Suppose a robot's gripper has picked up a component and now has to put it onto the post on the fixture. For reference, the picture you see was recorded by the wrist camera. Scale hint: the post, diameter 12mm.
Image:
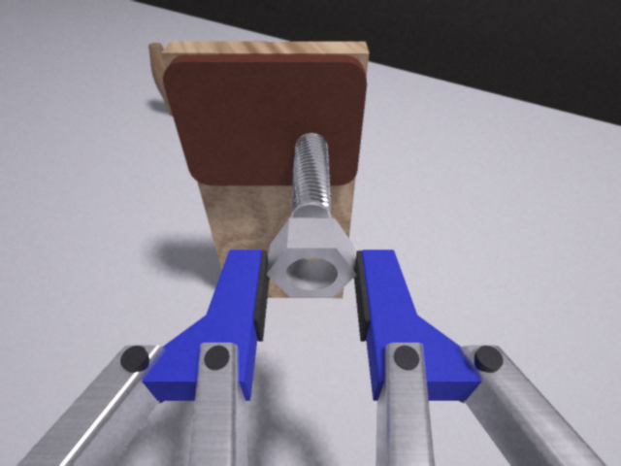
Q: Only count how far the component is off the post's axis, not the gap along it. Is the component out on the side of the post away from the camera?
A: No
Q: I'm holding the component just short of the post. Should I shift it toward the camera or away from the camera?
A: I should shift it away from the camera.
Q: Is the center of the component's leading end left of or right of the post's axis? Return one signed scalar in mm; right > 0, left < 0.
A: 0
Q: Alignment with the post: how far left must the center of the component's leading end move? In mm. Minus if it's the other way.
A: 0
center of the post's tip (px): (311, 218)
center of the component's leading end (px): (311, 244)
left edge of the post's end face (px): (291, 218)
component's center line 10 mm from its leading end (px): (311, 274)
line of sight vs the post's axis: 43.3°
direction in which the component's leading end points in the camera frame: [0.01, -0.70, 0.72]
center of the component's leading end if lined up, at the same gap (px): (310, 247)
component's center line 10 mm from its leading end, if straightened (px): (311, 274)
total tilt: 0.6°
